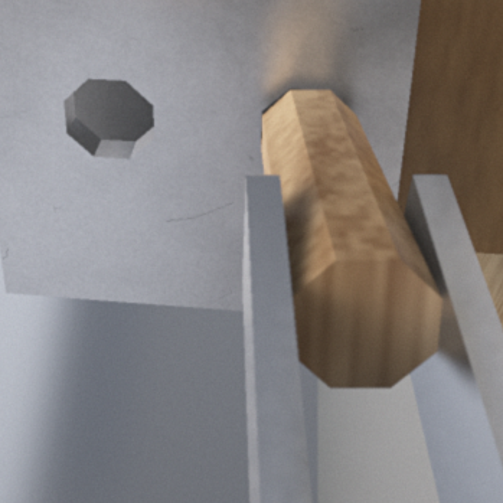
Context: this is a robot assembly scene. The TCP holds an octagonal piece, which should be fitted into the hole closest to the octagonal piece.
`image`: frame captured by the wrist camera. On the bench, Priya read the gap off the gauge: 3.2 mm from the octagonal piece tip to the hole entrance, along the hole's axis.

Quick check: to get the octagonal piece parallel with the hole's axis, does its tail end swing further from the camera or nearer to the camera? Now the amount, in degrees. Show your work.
If it were straight, the octagonal piece would be seen about 33° from end-on
It's seen about 27° from end-on
Its tail end leans 33 - 27 = 6° nearer to the camera, so its tip points further from the camera
=> Further, 6°
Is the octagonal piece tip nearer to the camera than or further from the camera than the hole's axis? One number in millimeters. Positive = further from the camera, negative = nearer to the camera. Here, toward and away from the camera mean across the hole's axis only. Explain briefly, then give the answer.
Tip at (308, 133), hole at (307, 130)
Gap along the axis ≈ 3.2 mm
Pushed straight in, it lands at (308, 124)
Its miss has a component of 6.1 px nearer to the camera
Scale that way ≈ 4.64 px/mm
Offset = 6.1 / 4.64 = 1.3 mm
=> -1.3
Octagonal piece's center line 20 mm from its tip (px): (325, 192)
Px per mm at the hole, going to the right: 5.4
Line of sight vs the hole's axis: 32°
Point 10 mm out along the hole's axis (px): (309, 161)
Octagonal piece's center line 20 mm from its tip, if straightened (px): (313, 205)
